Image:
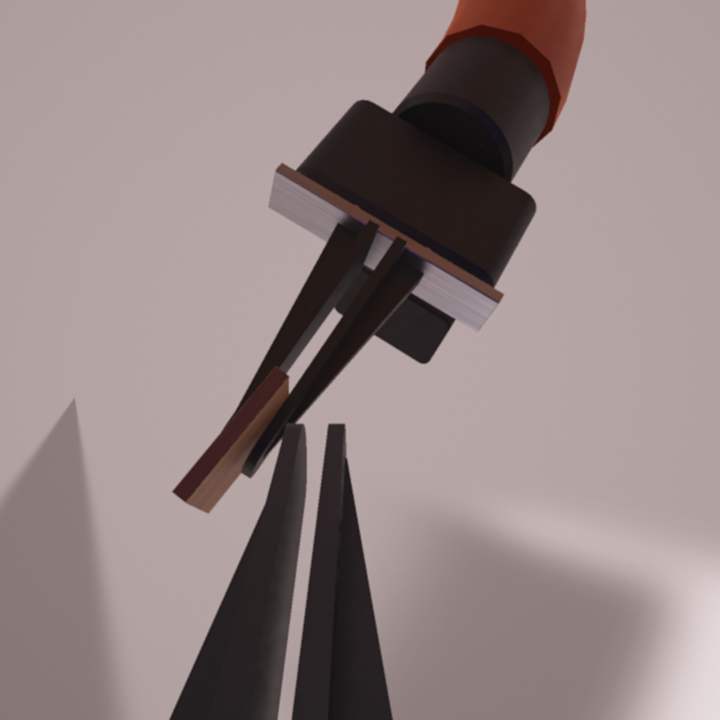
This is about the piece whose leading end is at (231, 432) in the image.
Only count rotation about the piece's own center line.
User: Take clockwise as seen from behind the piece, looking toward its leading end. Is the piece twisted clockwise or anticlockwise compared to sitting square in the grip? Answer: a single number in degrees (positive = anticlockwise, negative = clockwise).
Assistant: 6

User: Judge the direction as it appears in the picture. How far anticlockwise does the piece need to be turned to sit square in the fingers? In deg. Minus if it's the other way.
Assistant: 6

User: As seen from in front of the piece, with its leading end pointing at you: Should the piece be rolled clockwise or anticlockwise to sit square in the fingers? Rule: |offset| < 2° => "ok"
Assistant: anticlockwise
